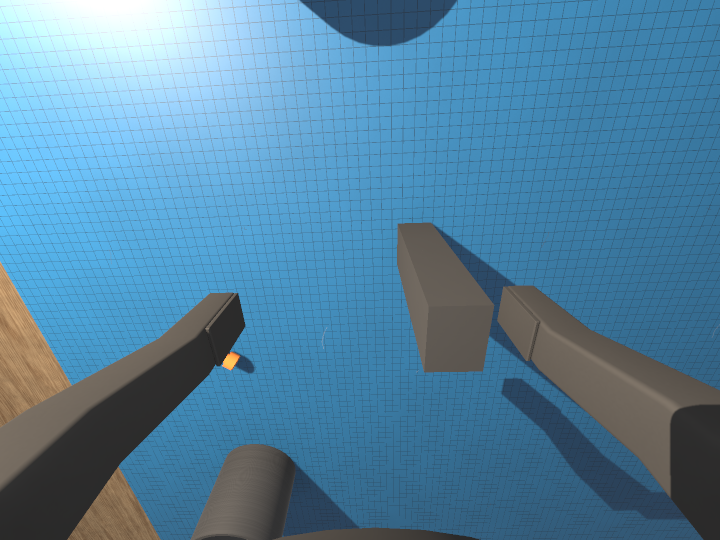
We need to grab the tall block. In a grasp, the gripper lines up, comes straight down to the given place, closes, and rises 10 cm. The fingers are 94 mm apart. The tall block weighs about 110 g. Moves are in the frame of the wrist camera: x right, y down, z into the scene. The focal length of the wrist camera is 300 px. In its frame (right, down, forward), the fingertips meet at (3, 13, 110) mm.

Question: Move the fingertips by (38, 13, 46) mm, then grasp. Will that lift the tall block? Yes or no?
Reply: Yes

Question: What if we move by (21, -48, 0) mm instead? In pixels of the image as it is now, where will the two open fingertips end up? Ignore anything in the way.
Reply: (300, 179) and (559, 170)

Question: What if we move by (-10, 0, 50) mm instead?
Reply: (259, 297) and (436, 293)

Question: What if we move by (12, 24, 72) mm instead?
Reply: (307, 333) and (463, 330)

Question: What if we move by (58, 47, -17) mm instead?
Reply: (407, 465) and (717, 463)
